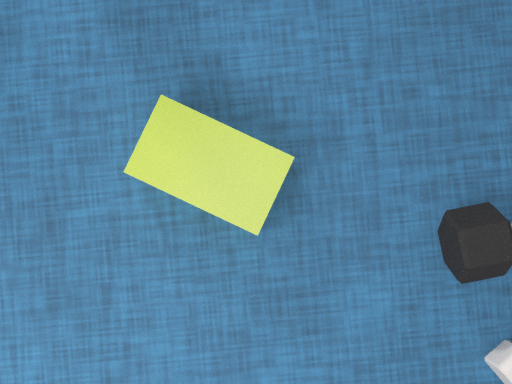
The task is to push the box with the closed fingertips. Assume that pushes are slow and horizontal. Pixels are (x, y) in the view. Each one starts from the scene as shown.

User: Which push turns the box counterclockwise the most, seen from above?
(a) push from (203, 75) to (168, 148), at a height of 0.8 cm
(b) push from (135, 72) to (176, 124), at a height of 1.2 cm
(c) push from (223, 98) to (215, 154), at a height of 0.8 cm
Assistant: (a)

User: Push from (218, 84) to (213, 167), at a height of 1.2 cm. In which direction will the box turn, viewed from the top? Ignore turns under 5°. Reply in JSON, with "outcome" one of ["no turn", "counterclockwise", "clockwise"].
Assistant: {"outcome": "no turn"}

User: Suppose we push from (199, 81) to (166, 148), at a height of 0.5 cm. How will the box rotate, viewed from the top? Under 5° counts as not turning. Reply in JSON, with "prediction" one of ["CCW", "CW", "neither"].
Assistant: {"prediction": "CCW"}

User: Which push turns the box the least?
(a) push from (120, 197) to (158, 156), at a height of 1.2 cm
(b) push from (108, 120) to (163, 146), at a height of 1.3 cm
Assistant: (b)

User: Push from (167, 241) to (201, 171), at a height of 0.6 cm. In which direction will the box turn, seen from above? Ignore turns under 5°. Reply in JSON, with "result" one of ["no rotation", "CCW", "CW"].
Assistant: {"result": "CW"}

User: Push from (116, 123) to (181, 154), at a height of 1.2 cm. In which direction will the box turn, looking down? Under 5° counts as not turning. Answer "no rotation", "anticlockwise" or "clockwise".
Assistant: no rotation

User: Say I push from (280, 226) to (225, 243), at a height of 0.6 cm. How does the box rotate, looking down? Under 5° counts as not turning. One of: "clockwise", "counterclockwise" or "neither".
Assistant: clockwise

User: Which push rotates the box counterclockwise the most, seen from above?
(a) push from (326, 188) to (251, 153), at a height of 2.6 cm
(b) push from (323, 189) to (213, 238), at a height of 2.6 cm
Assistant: (a)

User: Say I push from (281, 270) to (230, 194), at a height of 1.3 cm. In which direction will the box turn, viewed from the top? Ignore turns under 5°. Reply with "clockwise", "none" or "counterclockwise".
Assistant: none
